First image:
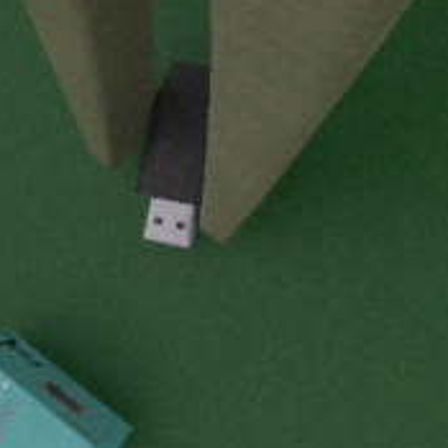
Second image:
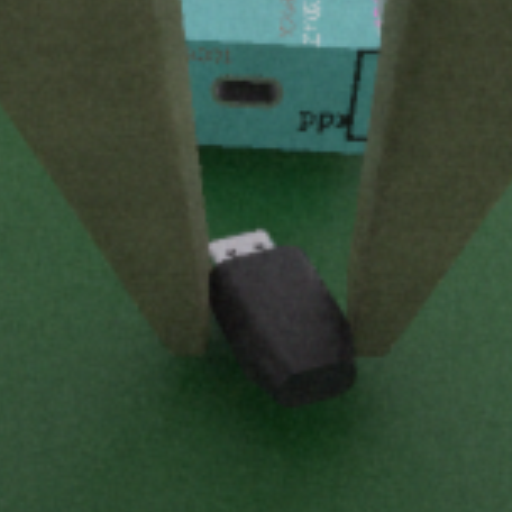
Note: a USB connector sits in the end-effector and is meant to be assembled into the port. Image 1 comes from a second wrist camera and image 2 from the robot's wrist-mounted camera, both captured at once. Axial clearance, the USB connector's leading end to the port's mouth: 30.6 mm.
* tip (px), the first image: [167, 243]
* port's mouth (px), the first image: [63, 398]
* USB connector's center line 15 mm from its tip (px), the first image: [186, 149]
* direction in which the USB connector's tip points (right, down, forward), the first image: [-0.19, 0.96, 0.18]
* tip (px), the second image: [236, 242]
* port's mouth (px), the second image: [246, 91]
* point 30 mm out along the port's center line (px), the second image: [237, 208]
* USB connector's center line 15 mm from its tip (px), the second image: [277, 315]
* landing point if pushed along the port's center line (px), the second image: [246, 122]
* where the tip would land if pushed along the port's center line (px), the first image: [74, 392]

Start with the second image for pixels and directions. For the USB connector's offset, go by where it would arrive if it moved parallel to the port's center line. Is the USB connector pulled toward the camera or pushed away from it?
pushed

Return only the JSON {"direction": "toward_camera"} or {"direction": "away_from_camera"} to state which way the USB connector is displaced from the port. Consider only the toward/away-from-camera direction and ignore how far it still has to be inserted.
{"direction": "away_from_camera"}

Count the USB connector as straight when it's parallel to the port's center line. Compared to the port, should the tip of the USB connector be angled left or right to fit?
Right.

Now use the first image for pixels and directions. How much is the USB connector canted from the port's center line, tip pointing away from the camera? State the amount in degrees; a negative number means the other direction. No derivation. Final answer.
-8

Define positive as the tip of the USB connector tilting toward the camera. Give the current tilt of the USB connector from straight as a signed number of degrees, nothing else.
8
